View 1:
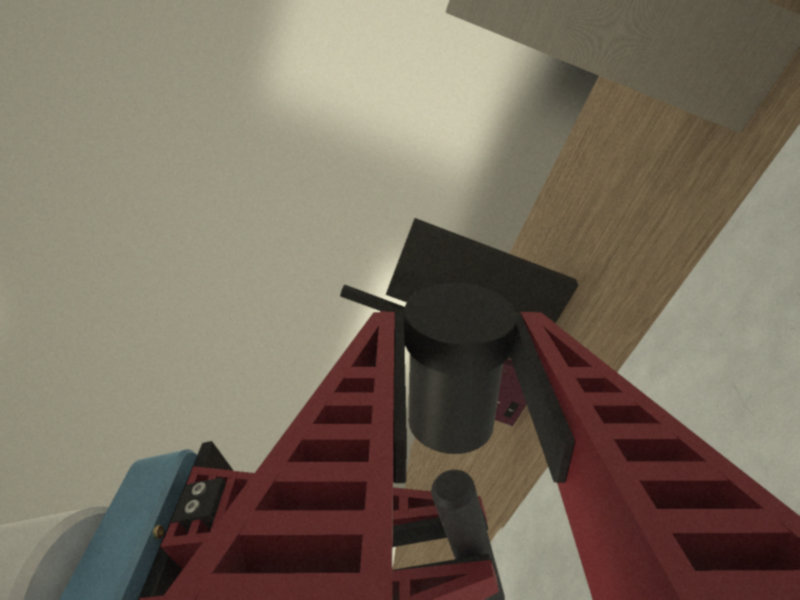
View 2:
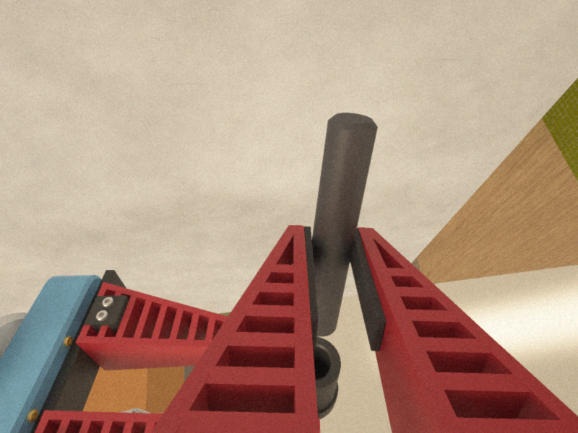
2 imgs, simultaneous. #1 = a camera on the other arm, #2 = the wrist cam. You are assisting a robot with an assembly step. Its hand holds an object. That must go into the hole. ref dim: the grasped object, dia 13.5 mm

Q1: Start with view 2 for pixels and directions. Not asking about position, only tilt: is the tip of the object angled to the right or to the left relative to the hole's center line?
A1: left

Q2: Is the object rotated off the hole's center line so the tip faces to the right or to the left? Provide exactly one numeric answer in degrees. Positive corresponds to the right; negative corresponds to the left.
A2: -2

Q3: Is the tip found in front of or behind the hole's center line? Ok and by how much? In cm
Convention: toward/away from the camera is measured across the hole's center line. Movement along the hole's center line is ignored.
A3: behind, 0.21 cm

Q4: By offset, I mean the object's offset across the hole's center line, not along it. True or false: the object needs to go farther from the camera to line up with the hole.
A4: False

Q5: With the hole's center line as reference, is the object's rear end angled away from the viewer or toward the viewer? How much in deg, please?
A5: away, 15°

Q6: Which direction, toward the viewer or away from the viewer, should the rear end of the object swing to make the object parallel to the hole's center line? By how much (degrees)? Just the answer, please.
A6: toward, 15°

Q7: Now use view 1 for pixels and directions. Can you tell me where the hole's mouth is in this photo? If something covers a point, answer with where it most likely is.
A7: (450, 421)

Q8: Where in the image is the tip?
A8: (451, 485)

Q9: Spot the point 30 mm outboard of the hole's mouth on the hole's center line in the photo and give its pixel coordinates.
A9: (444, 492)

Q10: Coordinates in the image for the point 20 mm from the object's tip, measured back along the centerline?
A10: (463, 520)

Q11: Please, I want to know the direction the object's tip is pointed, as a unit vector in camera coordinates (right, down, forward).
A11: [-0.23, -0.78, -0.58]

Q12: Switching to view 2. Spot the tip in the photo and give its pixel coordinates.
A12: (318, 325)

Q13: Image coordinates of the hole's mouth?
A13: (314, 361)

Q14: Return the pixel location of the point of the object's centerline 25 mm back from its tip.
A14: (327, 274)

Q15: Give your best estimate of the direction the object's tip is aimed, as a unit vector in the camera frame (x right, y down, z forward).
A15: [-0.08, 0.86, 0.51]

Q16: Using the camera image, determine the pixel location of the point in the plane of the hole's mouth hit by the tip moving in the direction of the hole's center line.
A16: (314, 356)

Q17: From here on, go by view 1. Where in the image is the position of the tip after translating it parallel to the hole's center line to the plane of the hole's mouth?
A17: (458, 420)

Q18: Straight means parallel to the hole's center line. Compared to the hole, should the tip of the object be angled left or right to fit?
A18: Right.

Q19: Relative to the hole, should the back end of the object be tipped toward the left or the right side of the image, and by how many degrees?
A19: Toward the left side, 13 degrees
